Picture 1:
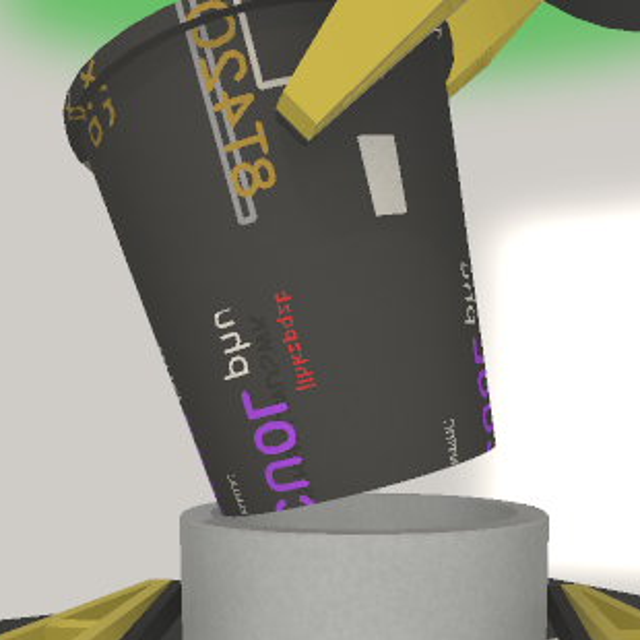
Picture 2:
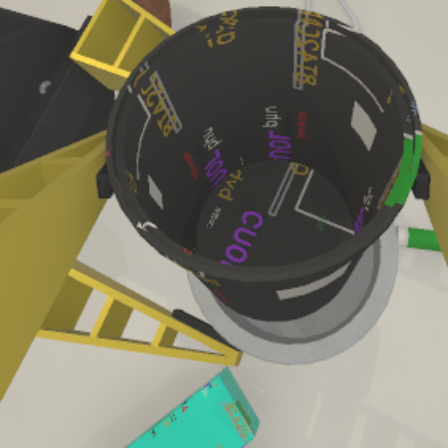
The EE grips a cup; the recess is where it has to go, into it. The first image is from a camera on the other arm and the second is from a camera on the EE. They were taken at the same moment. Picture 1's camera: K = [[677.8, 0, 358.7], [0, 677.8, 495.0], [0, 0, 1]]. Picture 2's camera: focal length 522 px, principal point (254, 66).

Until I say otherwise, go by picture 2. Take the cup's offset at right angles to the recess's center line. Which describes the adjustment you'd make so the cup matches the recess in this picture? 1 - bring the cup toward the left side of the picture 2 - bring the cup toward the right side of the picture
2
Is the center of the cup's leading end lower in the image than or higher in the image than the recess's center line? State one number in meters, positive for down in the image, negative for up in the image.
-0.002
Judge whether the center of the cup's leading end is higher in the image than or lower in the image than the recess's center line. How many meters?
0.002 m higher
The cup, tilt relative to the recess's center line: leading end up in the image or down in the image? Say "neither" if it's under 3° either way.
Down
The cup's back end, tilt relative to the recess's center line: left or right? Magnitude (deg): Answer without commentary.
3° right
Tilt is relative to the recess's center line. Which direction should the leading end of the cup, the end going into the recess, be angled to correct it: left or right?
right
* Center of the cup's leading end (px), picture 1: (358, 476)
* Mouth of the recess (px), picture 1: (363, 508)
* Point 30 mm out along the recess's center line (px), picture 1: (363, 306)
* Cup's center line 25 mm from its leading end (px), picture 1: (314, 305)
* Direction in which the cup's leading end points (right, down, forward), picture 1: [0.24, 0.96, 0.12]
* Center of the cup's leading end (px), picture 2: (274, 232)
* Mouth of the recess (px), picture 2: (288, 242)
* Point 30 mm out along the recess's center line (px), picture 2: (279, 229)
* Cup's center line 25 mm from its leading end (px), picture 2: (269, 189)
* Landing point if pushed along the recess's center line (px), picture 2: (276, 234)
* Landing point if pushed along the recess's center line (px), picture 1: (358, 511)
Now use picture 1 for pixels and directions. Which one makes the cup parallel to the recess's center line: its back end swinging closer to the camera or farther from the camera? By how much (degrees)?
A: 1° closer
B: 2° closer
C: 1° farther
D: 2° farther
D
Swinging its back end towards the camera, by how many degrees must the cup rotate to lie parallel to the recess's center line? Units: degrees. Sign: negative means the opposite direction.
-2
